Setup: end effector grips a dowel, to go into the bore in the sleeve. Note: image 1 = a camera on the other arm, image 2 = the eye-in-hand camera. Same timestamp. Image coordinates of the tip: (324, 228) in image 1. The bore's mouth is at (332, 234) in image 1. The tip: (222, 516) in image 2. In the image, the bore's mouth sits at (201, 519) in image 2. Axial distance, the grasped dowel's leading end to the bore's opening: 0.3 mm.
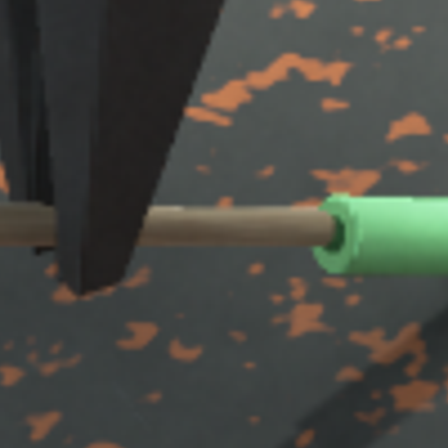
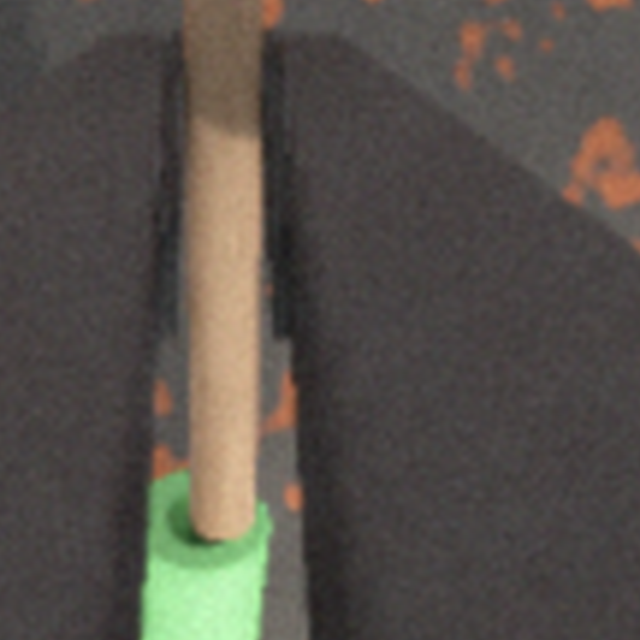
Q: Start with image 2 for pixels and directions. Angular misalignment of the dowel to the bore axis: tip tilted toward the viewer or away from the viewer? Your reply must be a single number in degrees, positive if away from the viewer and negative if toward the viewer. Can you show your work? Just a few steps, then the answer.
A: Tip at (222, 516)
30 mm back along its center line: (223, 210)
If it were straight, that would be at (253, 201)
The difference has a component of 10.8 px toward the viewer
At about 10.39 px/mm, that's 10.8 / 10.39 = 1.0 mm
Its tail end leans asin(1.0 / 30) = 2° that way, so its tip points away from the viewer
Answer: +2
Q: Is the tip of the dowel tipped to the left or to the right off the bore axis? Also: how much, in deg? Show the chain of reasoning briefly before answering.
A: Tip at (222, 516)
30 mm back along its center line: (223, 210)
If it were straight, that would be at (253, 201)
The difference has a component of 28.9 px to the left
At about 15.37 px/mm, that's 28.9 / 15.37 = 1.9 mm
Its tail end leans asin(1.9 / 30) = 4° that way, so its tip points to the right
Answer: Right, 4 degrees
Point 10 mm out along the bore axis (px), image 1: (269, 233)
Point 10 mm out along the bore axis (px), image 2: (209, 421)
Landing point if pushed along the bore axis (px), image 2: (222, 519)
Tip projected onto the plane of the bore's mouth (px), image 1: (326, 228)
